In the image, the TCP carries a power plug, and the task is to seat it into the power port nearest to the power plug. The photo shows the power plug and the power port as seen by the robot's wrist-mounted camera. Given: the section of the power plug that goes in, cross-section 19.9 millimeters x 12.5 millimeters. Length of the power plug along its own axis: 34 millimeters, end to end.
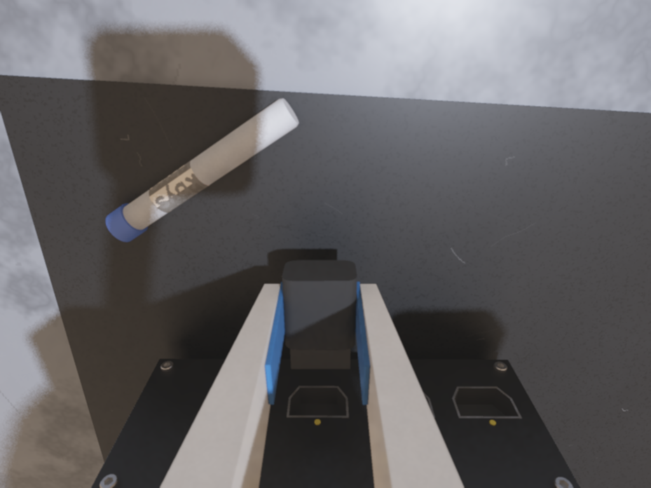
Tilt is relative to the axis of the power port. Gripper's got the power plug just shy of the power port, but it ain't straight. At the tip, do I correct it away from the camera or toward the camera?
Away

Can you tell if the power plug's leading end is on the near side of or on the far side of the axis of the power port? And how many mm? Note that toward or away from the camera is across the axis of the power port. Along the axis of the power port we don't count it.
far side, 1.7 mm

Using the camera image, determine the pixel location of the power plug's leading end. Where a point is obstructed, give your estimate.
(320, 358)

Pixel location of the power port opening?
(318, 401)

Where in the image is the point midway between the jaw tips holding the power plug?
(320, 298)

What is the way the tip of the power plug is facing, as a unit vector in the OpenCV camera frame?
[0.01, 0.93, 0.37]

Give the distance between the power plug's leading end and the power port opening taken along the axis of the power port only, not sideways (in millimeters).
19.2 mm
